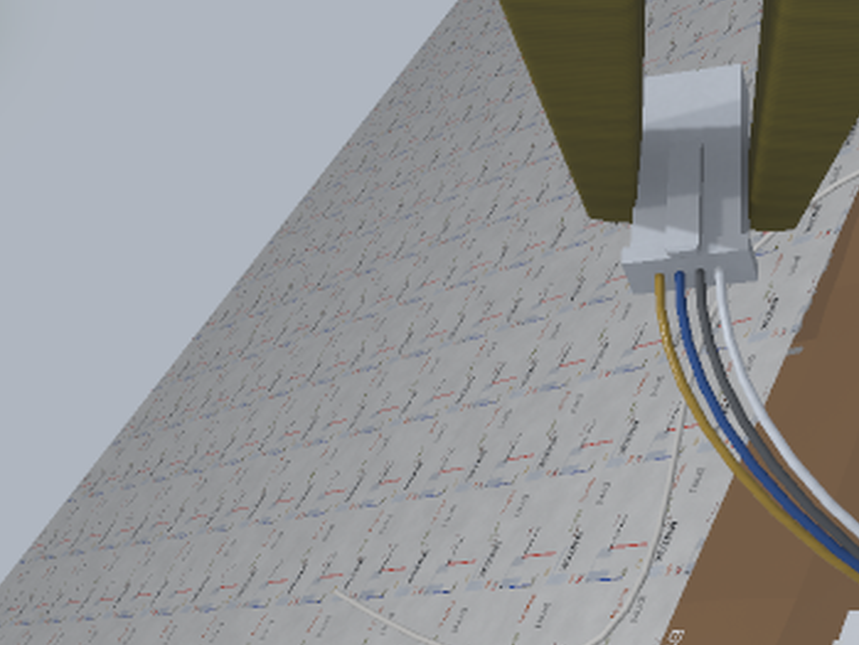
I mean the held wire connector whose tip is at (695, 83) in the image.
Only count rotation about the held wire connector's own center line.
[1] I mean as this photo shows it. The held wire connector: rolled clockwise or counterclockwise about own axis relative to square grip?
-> Counterclockwise
